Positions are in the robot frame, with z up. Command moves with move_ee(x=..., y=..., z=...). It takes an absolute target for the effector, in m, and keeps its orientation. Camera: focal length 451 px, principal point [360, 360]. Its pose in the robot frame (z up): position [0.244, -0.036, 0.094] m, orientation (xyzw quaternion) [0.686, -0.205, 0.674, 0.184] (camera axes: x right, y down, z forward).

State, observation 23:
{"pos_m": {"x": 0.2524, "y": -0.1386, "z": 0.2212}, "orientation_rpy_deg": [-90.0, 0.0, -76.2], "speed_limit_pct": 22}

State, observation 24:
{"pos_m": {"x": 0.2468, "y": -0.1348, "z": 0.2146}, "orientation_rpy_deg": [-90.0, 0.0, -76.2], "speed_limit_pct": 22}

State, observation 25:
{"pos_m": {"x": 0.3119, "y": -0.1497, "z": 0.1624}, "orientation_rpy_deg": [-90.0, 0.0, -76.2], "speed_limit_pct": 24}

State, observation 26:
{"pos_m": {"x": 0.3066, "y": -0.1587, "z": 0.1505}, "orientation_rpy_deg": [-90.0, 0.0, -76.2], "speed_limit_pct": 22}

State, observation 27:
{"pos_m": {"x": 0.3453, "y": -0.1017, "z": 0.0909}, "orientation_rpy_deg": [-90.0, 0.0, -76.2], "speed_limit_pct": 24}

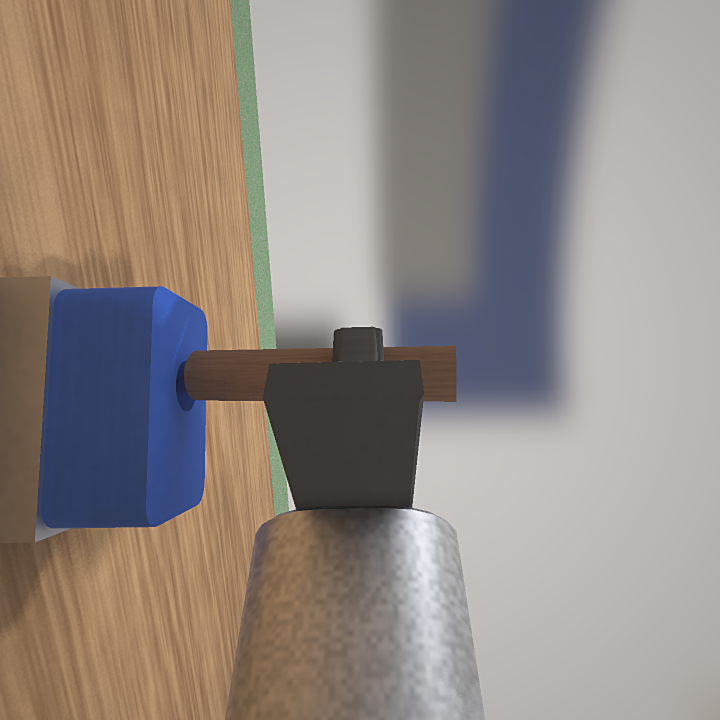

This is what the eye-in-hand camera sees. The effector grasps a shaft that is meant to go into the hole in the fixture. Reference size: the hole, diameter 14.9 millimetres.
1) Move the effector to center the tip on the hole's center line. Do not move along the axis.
move_ee(x=0.3461, y=-0.1057, z=0.0909)
